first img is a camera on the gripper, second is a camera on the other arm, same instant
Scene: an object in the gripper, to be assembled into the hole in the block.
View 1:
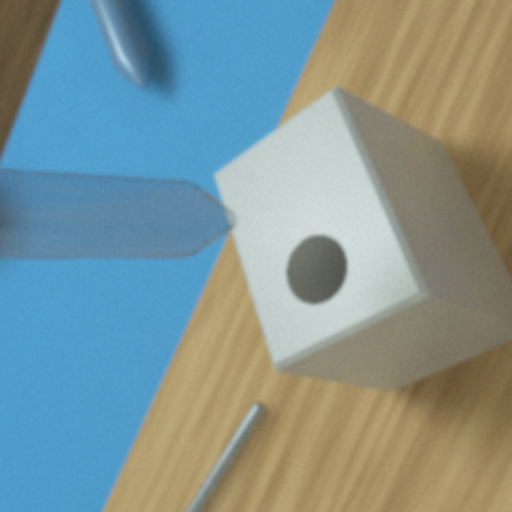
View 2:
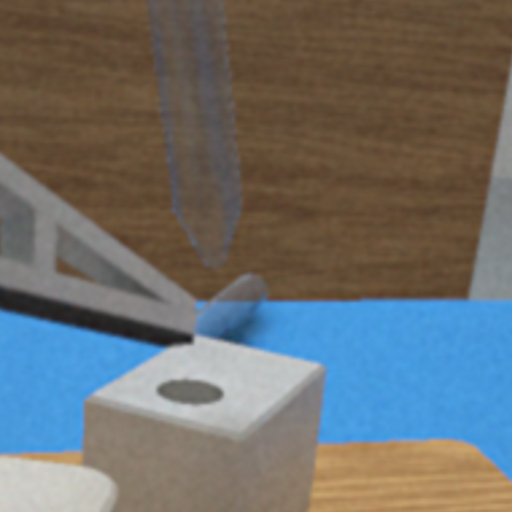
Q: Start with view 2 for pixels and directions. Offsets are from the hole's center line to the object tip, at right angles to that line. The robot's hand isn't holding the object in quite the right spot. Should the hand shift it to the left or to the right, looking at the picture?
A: It should shift it to the left.
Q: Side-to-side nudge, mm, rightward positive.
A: -3.7 mm
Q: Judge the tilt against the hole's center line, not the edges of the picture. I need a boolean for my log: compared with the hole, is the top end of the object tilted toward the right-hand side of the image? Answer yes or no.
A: no
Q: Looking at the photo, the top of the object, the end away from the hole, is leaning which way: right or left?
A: left
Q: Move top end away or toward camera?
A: away
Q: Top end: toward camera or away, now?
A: toward
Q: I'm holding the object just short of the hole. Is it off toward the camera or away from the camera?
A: It's off away from the camera.
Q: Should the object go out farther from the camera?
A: No
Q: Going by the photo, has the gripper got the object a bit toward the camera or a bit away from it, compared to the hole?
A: A bit away from the camera, 2.8 mm.
